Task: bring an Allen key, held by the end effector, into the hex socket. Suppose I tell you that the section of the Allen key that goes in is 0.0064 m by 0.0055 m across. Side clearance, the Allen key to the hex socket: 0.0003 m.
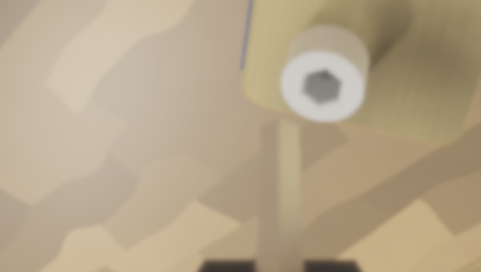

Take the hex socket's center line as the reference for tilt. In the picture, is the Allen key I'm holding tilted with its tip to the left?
Yes

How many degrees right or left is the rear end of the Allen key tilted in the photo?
10° right.

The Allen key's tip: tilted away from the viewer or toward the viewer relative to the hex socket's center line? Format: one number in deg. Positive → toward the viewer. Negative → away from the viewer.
0

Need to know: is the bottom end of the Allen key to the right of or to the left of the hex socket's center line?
Left

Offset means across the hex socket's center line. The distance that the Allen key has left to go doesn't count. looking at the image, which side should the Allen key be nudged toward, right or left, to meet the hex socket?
right

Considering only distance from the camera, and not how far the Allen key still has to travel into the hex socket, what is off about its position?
It is too close to the camera

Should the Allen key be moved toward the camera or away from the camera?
away from the camera

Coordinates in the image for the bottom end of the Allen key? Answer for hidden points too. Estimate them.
(279, 133)

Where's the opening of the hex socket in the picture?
(322, 87)

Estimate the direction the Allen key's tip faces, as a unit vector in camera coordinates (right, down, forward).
[0.00, -0.66, 0.75]

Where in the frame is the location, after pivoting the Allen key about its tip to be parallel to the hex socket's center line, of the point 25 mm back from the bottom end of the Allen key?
(245, 251)

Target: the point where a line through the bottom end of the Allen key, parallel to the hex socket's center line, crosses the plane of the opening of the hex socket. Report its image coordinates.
(298, 67)

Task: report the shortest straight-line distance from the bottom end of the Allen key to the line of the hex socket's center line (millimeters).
5.2 mm
